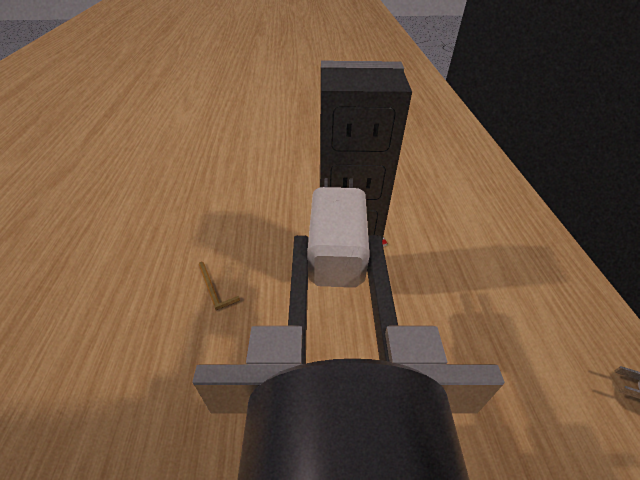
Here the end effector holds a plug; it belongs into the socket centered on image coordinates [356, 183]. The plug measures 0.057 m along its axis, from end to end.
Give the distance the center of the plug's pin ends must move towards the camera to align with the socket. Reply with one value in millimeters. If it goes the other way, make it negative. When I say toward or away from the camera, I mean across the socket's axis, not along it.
-5.8
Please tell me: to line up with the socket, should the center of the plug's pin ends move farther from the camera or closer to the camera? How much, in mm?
5.8 mm farther
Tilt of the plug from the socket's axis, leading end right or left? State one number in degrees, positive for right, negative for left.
2
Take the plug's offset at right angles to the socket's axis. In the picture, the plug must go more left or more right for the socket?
More right
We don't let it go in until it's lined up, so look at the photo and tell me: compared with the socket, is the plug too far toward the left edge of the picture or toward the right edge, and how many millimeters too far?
Toward the left edge, 9.6 mm
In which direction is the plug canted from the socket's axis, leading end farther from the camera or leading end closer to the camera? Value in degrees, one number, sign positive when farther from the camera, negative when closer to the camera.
-2
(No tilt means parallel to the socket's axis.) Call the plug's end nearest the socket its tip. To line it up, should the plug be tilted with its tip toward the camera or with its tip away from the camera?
Tilt it 2° with its tip away from the camera.
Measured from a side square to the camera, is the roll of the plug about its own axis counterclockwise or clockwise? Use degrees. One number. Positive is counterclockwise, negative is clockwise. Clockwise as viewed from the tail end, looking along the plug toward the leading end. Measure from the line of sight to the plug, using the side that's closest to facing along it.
-2
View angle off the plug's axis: 39 degrees
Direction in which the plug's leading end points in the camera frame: [0.05, -0.74, 0.67]
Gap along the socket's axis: 6.1 mm
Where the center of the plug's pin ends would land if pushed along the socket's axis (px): (338, 175)
